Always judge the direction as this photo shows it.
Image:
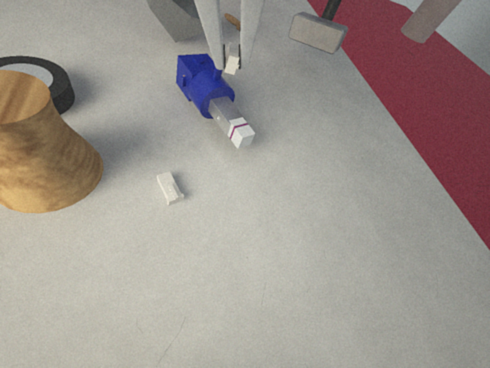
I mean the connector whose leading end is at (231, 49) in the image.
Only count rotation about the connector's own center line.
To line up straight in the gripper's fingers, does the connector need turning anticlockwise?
yes

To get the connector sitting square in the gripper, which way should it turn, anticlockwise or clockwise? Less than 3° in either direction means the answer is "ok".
anticlockwise
